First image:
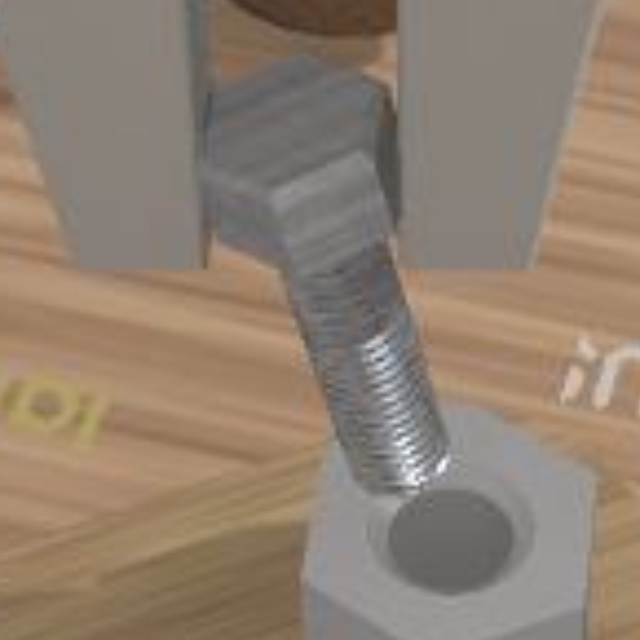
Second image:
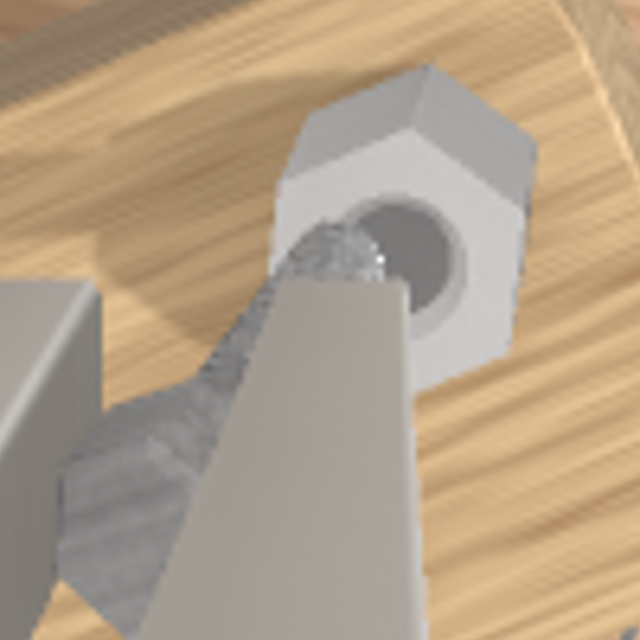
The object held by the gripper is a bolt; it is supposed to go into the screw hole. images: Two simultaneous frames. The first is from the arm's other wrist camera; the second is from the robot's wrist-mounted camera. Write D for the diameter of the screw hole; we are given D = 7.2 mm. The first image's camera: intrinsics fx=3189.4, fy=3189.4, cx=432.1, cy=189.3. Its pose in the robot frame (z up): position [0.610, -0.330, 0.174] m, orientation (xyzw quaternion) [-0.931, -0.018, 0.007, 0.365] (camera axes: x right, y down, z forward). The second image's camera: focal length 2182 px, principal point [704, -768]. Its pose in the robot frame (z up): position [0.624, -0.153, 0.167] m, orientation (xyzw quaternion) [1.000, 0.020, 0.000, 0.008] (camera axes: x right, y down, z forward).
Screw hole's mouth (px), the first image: [451, 526]
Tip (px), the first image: [400, 457]
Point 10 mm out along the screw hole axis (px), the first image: [452, 414]
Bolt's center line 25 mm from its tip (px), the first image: [301, 162]
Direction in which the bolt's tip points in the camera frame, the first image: [0.19, 0.66, 0.73]
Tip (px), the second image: [339, 264]
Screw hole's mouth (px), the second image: [393, 268]
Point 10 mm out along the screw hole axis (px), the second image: [369, 351]
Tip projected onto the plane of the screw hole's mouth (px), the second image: [348, 236]
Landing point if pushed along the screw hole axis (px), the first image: [401, 497]
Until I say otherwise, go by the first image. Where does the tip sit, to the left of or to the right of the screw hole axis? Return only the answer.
Left
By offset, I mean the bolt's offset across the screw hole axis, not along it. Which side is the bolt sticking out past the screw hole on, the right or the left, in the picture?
left
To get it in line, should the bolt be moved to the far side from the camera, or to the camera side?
To the camera side, 2 mm.
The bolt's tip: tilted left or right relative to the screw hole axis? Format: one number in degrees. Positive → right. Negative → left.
11
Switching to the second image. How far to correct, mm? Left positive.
-3 mm
